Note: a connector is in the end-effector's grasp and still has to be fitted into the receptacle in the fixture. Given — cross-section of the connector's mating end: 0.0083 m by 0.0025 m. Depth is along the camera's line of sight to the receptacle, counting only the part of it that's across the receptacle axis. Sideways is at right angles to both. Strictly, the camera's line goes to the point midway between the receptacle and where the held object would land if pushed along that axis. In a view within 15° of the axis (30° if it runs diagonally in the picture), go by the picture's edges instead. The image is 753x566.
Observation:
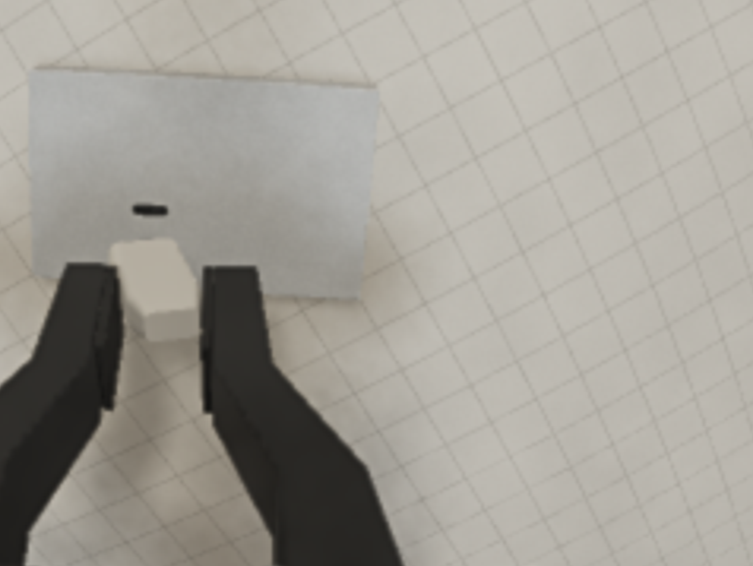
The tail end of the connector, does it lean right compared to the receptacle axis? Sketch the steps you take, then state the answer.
Tip at [137, 244]
30 mm back along its center line: [165, 308]
If it were straight, that would be at [108, 301]
The difference has a component of 54.1 px right
At about 5.57 px/mm, that's 54.1 / 5.57 = 9.7 mm
Its tail end leans asin(9.7 / 30) = 19° that way, so its tip points left
Final answer: Yes
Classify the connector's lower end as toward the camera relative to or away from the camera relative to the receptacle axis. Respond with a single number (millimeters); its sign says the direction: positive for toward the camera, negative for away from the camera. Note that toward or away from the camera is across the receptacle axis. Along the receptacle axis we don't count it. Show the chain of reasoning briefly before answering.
Tip at [137, 244], receptacle at [150, 210]
Gap along the axis ≈ 16.7 mm
Pushed straight in, it lands at [150, 220]
Its miss has a component of 8.7 px away from the camera
Scale that way ≈ 4.05 px/mm
Offset = 8.7 / 4.05 = 2.1 mm
Final answer: -2.1
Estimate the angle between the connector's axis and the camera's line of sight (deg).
25
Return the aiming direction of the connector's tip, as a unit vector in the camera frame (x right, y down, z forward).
[-0.35, -0.31, 0.88]
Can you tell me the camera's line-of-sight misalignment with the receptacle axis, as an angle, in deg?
20
